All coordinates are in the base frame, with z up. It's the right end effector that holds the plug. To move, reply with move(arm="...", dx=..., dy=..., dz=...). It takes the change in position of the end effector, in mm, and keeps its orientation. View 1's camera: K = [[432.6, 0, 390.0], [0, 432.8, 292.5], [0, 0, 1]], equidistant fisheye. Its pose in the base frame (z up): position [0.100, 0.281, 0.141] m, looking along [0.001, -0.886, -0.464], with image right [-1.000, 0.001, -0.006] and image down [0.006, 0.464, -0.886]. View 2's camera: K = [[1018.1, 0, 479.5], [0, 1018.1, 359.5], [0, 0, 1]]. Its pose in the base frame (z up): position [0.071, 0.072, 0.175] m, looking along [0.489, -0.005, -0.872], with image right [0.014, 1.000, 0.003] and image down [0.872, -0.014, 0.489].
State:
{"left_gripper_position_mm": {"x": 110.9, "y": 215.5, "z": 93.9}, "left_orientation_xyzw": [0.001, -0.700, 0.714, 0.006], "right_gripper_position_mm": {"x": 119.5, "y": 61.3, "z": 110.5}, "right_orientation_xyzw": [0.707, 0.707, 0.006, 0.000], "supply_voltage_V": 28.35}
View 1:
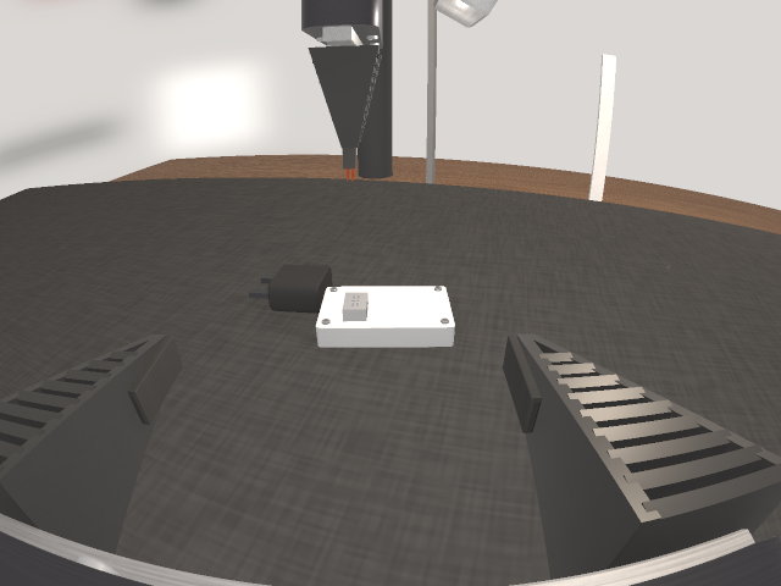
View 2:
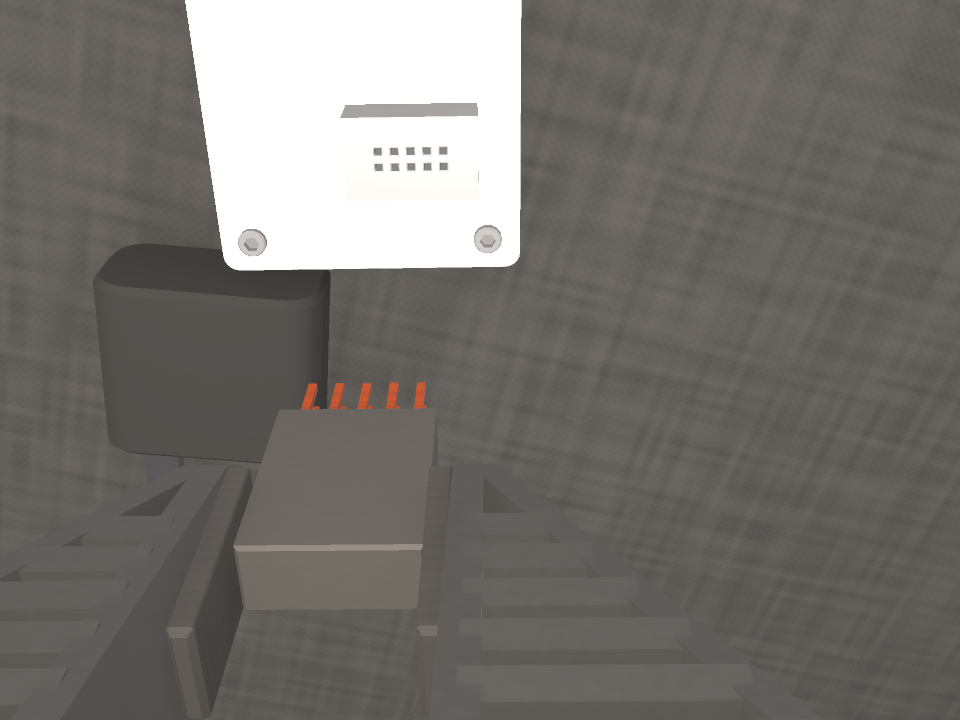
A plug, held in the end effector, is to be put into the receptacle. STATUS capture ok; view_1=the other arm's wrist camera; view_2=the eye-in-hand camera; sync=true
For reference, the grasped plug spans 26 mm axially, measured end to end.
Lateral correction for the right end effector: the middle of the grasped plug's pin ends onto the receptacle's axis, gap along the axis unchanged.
move(arm="right", dx=0.1, dy=0.0, dz=0.0)

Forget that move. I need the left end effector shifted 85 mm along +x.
move(arm="left", dx=85.0, dy=0.0, dz=0.0)
